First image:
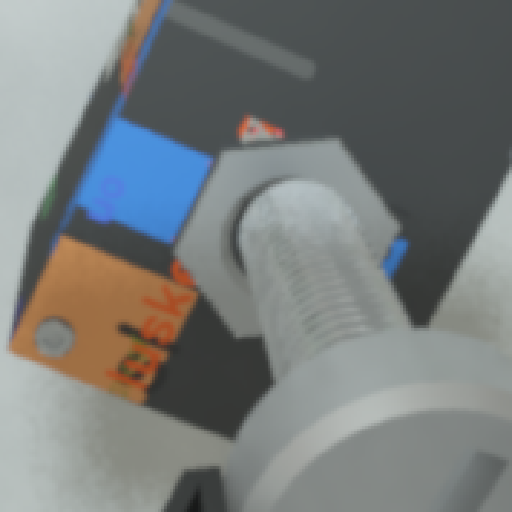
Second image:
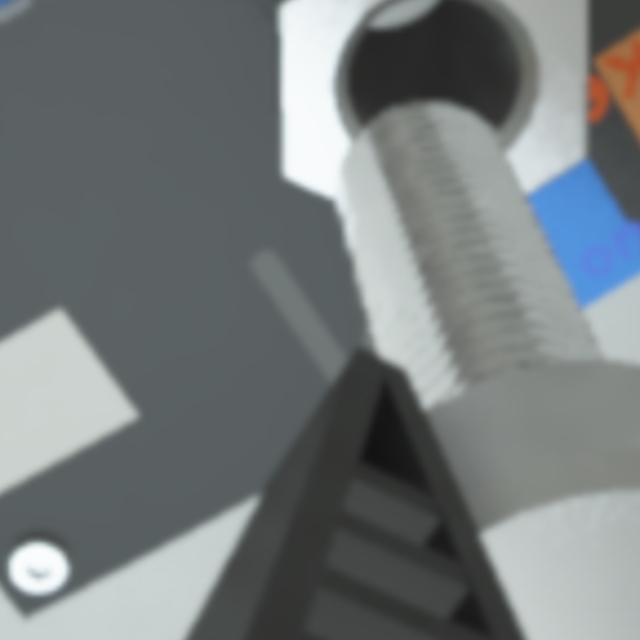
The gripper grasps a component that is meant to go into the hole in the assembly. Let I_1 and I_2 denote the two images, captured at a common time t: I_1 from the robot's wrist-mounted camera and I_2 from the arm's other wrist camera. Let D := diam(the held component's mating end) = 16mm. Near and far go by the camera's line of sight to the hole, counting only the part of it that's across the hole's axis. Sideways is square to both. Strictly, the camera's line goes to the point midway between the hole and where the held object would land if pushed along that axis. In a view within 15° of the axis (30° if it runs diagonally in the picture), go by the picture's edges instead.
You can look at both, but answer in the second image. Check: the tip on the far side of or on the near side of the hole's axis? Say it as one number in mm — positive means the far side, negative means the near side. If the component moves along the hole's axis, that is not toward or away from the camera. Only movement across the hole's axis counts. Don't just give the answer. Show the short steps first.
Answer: The second image: tip at (422, 183), hole at (436, 84)
The first image: tip at (297, 232), hole at (288, 241)
Let g be the gap along the axis, d the offset away from the second image's camera, and s the offset to the right in the second image
s ≈ -4.4 mm
In the second image it looks 7.5 mm out along the axis: 0.33 g + 0.94 d + 0.03 s = 7.5
In the first image it looks -0.7 mm out along the axis: 0.36 g - 0.77 d + 0.52 s = -0.7
Solving: g = 12.4 mm, d = 3.8 mm
So: 3.8

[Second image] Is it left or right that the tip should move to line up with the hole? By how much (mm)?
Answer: 4.4 mm right
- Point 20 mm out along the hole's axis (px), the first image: (306, 292)
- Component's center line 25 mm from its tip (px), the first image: (324, 302)
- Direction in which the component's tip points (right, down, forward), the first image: [0.02, -0.17, 0.99]
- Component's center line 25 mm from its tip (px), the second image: (462, 298)
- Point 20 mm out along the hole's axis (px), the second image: (467, 157)
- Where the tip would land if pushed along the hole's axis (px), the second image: (406, 136)
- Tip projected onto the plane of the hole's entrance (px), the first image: (285, 204)
